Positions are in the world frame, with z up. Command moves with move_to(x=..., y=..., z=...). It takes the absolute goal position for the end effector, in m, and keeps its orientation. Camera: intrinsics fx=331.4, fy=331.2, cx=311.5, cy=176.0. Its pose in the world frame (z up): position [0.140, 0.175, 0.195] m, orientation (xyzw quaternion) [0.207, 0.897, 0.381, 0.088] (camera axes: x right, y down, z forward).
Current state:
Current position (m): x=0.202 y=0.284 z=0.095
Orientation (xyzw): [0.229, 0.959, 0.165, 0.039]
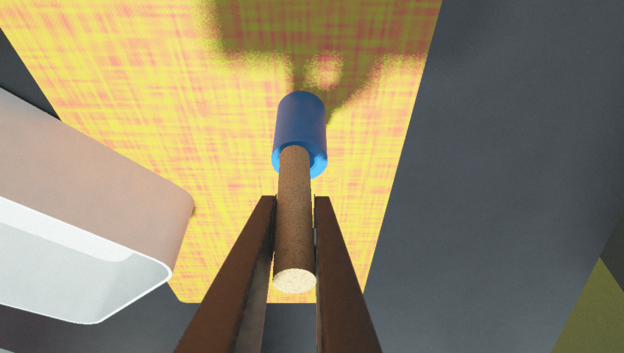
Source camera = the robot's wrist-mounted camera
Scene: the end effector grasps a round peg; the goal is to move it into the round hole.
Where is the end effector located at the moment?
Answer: x=0.202 y=0.284 z=0.095
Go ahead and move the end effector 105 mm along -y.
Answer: move_to(x=0.202, y=0.179, z=0.095)
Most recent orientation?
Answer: [0.229, 0.959, 0.165, 0.039]
